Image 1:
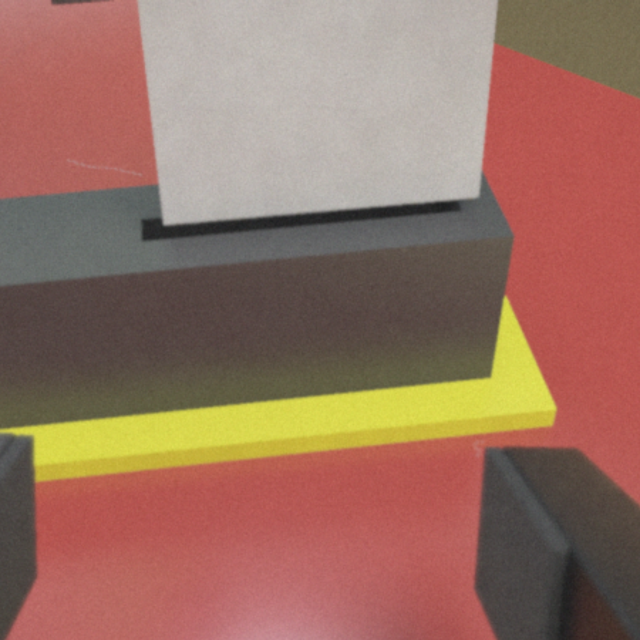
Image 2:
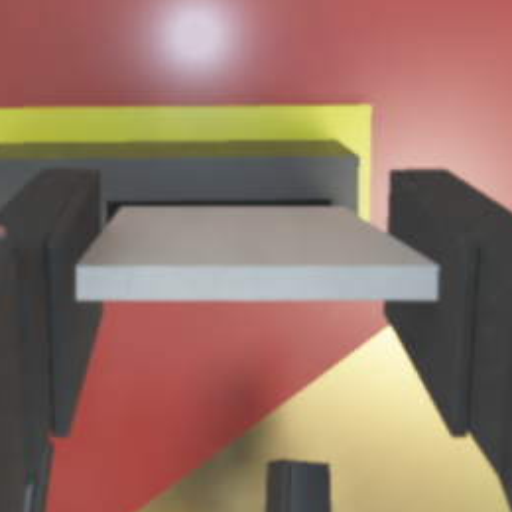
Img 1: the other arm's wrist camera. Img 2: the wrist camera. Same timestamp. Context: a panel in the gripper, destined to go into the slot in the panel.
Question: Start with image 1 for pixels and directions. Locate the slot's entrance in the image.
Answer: [300, 215]

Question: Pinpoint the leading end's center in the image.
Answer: [320, 204]

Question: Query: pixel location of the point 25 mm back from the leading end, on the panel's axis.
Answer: [318, 29]

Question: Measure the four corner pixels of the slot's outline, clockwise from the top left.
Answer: [140, 219], [452, 189], [461, 211], [141, 241]

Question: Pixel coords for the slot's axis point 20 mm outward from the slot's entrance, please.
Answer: [299, 87]

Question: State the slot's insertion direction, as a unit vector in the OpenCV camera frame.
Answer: [0.04, 0.74, 0.68]

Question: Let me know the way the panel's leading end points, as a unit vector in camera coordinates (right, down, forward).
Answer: [0.04, 0.79, 0.61]

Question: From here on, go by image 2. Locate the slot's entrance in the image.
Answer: [218, 213]

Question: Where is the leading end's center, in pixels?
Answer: [232, 216]

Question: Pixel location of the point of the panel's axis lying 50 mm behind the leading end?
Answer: [249, 261]

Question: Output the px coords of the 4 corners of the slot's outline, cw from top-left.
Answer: [106, 201], [331, 198], [331, 224], [106, 227]

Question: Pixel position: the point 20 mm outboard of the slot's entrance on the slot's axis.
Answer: [221, 236]

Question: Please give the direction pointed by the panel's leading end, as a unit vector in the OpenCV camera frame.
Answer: [0.00, -0.03, 1.00]

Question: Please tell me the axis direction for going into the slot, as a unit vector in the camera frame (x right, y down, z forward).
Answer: [0.00, -0.12, 0.99]

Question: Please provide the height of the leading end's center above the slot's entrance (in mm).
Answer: 1.8 mm

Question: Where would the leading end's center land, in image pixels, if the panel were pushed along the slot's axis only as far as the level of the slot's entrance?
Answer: [232, 214]

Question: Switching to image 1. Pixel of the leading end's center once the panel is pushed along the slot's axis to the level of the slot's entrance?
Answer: [320, 215]

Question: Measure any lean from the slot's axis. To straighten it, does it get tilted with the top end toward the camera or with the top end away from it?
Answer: Top toward

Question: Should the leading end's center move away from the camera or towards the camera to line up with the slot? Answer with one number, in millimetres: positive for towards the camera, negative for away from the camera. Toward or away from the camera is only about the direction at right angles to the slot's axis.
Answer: 0.0

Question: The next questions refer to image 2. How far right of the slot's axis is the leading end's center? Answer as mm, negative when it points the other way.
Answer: 2.7
